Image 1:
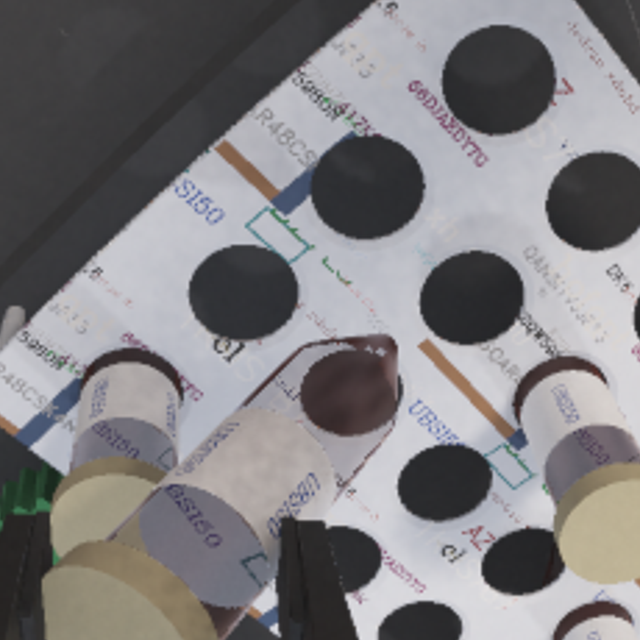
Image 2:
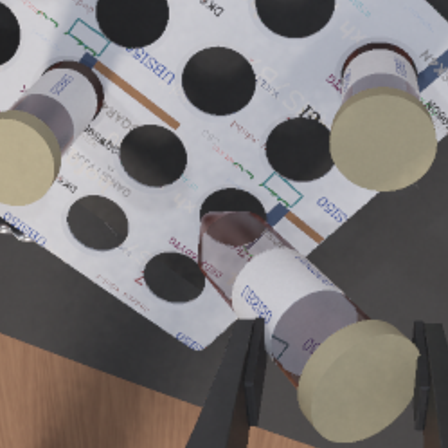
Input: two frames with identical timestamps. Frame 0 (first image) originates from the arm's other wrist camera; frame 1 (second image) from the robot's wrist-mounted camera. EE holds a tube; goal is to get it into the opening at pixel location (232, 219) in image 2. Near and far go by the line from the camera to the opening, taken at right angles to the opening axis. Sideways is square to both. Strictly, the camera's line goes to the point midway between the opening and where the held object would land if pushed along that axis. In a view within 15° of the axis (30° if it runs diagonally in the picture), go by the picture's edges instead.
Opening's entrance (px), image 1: (368, 190)
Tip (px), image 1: (384, 346)
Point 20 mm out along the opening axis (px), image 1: (382, 229)
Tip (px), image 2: (209, 221)
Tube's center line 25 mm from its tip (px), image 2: (244, 258)
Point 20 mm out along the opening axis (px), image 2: (223, 252)
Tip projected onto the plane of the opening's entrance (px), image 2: (226, 171)
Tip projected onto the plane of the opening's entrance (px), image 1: (363, 272)
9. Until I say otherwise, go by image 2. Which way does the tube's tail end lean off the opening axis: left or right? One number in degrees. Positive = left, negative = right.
-27.9
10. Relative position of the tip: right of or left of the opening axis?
Left
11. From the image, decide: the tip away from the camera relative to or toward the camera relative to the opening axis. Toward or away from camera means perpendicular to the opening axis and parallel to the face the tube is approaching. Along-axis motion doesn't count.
Toward
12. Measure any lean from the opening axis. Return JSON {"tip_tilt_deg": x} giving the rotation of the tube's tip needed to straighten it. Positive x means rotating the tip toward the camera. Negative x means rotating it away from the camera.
{"tip_tilt_deg": 15.0}
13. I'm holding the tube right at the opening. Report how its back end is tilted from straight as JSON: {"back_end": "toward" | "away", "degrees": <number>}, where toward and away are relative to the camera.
{"back_end": "toward", "degrees": 15.0}
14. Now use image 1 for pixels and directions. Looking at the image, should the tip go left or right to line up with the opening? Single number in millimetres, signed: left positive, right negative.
-6.0
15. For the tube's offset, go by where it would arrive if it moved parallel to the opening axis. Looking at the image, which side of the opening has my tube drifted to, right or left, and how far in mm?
Left, 6.0 mm
